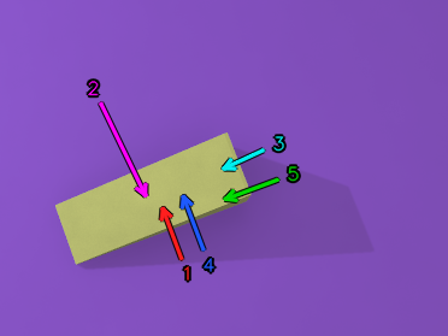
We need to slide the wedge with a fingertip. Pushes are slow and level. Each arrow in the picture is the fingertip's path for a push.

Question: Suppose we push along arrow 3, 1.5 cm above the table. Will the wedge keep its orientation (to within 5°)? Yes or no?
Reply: Yes

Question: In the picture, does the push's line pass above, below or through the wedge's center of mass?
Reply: Through it

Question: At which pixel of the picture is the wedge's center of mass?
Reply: (174, 192)

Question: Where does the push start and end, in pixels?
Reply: From (263, 150) to (224, 168)
